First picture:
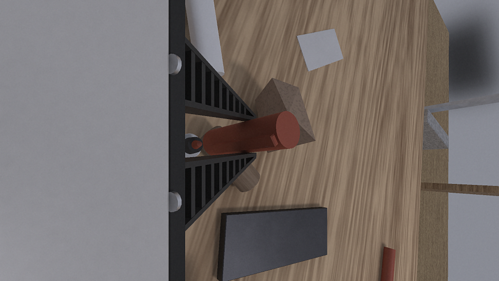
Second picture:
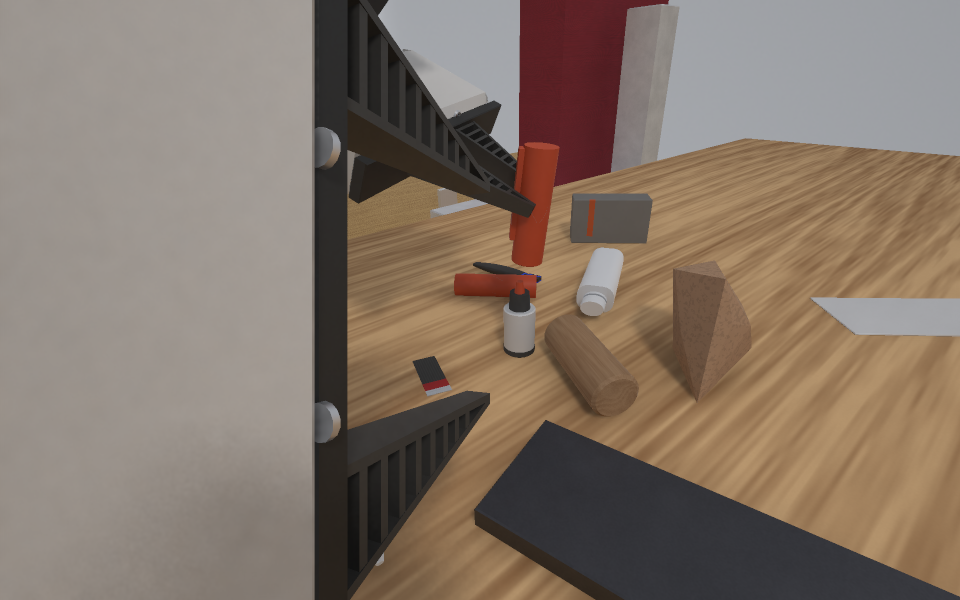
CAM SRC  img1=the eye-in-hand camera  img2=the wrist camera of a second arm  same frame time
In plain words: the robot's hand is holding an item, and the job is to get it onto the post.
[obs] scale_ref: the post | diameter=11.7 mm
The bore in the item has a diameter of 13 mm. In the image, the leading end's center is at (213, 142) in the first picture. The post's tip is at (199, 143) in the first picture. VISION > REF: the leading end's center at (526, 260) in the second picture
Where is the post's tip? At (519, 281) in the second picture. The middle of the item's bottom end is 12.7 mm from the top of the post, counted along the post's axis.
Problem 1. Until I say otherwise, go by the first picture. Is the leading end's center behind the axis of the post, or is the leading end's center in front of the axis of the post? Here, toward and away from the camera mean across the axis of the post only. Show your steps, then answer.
The first picture: leading end at (213, 142), post at (199, 143)
The second picture: leading end at (526, 260), post at (519, 281)
Let g be the gap along the axis, d the offset away from the first picture's camera, and s the offset downward in the first picture
s ≈ 1.0 mm
In the first picture it looks 8.5 mm out along the axis: 0.4 g + 0.91 d - 0.01 s = 8.5
In the second picture it looks 10.7 mm out along the axis: 0.9 g - 0.1 d - 0.41 s = 10.7
Solving: g = 12.8 mm, d = 3.7 mm
Final answer: behind
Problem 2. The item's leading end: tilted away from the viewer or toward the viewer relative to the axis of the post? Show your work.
Leading end at (213, 142)
50 mm back along its center line: (276, 131)
If it were straight, that would be at (267, 132)
The difference has a component of 9.0 px away from the viewer
At about 1.71 px/mm, that's 9.0 / 1.71 = 5.3 mm
Its tail end leans asin(5.3 / 50) = 6° that way, so its leading end points toward the viewer
Final answer: toward
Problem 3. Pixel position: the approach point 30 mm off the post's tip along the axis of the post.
(222, 139)
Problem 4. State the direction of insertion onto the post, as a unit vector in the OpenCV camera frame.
[-0.59, 0.09, 0.80]
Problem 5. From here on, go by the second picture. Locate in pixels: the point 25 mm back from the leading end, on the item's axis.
(532, 213)
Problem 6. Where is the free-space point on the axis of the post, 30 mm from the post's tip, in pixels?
(520, 227)
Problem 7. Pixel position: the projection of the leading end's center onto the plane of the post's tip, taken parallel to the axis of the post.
(526, 282)
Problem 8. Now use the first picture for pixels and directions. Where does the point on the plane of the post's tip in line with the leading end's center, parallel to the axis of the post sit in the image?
(205, 144)
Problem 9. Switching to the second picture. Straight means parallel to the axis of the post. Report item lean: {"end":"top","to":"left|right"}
{"end":"top","to":"right"}
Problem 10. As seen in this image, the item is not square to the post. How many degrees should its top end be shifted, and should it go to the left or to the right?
6 degrees, to the left
